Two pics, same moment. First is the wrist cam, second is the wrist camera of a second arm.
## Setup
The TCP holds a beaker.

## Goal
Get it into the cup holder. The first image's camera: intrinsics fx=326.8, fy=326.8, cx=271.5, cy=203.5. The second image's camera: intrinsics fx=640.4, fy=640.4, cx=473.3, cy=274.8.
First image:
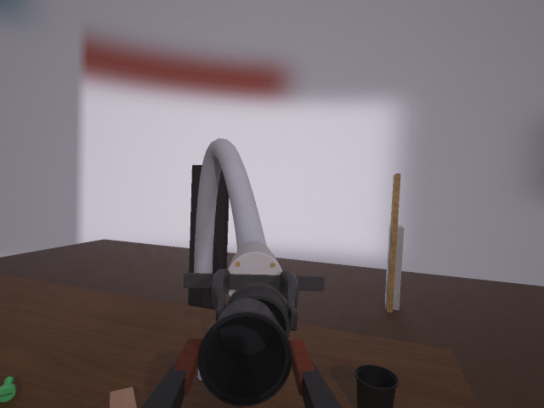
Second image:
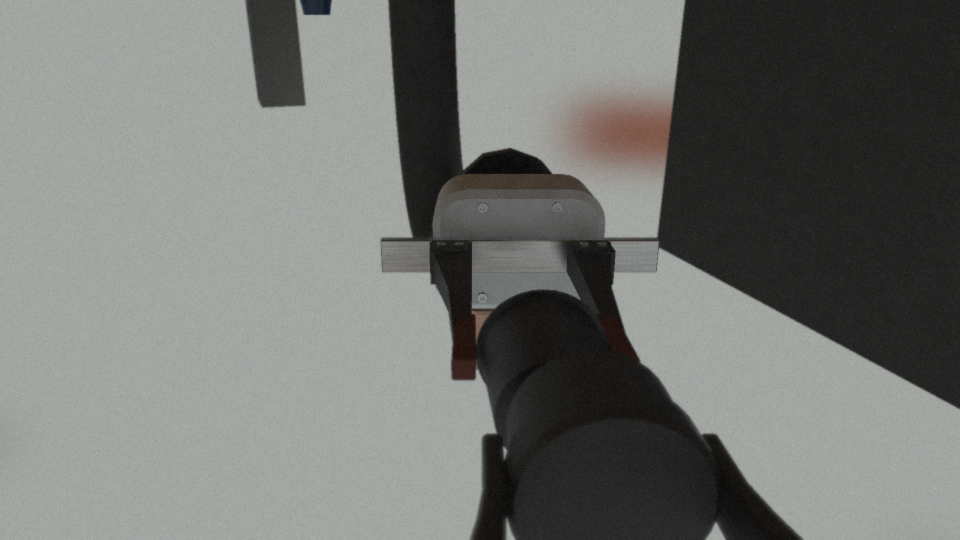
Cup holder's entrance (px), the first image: (257, 328)
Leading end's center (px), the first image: (246, 327)
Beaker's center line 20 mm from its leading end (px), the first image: (246, 341)
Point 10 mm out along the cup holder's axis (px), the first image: (257, 335)
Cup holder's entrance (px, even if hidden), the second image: (589, 424)
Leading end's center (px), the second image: (556, 417)
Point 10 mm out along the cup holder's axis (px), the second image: (582, 403)
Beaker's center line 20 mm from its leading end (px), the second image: (547, 379)
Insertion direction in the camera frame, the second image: [0.00, 0.32, -0.95]
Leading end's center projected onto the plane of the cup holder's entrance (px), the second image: (562, 442)
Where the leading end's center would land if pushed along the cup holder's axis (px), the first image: (246, 320)
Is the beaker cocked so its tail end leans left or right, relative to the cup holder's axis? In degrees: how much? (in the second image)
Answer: 0°
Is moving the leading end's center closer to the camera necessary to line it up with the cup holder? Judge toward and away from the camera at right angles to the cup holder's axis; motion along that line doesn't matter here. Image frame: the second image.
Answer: Yes
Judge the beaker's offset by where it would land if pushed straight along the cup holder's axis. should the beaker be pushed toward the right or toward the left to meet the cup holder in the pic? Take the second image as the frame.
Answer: toward the right
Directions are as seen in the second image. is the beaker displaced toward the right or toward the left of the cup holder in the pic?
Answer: toward the left
